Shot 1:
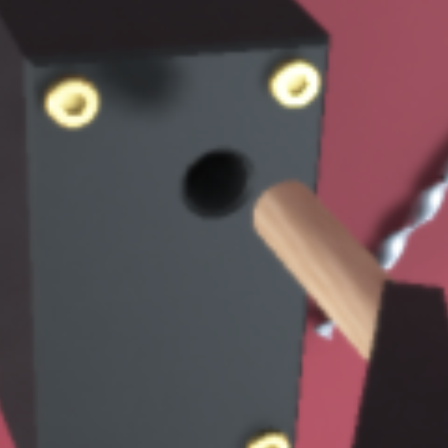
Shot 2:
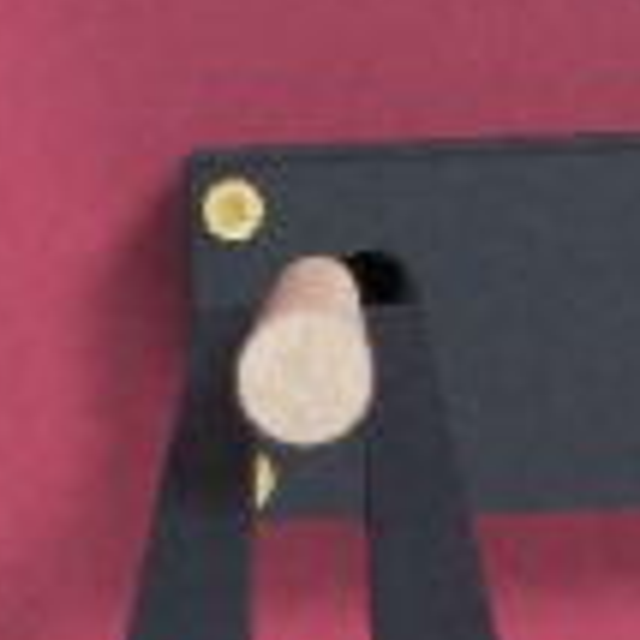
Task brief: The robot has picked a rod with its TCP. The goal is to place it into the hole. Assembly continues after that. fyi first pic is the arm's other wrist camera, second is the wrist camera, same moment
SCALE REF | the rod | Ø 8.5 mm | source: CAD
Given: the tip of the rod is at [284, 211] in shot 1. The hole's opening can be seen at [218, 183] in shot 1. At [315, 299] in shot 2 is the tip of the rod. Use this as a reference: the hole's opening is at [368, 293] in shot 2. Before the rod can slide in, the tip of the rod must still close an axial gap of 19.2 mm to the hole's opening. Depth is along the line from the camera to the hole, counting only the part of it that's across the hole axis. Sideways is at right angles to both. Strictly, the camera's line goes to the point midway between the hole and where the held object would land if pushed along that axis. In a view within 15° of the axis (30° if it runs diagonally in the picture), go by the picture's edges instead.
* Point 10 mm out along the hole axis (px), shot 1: [242, 218]
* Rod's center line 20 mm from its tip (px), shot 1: [354, 290]
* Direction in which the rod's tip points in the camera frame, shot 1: [-0.46, -0.53, 0.71]
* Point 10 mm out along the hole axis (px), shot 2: [371, 304]
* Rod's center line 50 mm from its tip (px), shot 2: [309, 344]
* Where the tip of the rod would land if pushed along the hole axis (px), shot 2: [315, 277]
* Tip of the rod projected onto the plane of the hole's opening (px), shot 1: [233, 144]
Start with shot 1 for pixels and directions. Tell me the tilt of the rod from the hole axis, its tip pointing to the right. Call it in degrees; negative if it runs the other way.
-3
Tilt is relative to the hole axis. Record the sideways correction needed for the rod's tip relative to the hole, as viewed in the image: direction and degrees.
Right, 3°
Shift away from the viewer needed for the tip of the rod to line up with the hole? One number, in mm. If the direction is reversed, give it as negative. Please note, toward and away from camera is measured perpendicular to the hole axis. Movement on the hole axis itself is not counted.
+3.7
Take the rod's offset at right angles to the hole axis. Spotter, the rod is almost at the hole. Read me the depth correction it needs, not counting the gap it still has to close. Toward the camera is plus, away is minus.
-3.7 mm
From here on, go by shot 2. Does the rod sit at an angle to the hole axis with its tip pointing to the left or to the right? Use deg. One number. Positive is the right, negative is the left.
+1
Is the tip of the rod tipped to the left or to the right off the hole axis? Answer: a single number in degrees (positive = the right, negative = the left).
+1
